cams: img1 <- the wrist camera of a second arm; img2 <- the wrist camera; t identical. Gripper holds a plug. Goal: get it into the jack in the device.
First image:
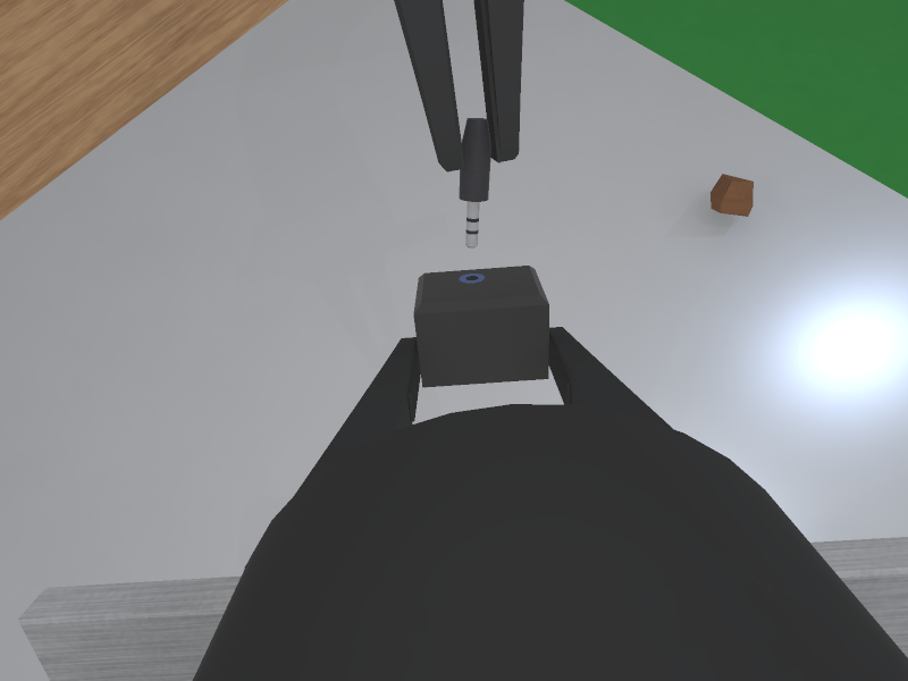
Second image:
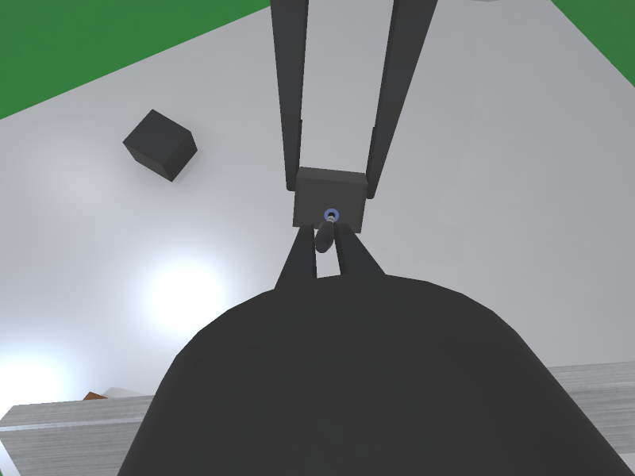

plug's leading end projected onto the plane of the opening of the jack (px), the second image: (331,211)
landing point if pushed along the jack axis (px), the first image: (473,280)
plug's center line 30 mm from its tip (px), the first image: (476,138)
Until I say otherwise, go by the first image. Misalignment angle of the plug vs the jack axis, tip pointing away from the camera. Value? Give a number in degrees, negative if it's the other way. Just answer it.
-1
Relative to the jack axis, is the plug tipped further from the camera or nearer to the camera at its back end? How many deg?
further, 1 deg
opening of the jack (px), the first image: (472,278)
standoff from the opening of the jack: 11 mm
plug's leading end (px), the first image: (471,246)
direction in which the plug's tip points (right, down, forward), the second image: [0.15, -0.40, 0.90]
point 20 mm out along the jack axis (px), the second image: (331,229)
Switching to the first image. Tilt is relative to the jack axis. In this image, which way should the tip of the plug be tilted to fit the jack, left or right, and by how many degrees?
Right, 6 degrees
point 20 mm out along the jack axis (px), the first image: (467,213)
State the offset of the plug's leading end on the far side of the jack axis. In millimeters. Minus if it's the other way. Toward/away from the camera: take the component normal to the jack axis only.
-2
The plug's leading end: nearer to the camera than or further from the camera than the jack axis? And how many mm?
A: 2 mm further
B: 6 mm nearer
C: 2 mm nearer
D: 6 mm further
C
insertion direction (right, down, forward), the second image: [0.04, -0.40, 0.91]
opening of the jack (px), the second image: (331,215)
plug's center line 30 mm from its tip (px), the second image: (323,242)
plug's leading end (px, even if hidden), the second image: (331,218)
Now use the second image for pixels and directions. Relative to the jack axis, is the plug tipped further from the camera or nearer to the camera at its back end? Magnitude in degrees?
0 deg
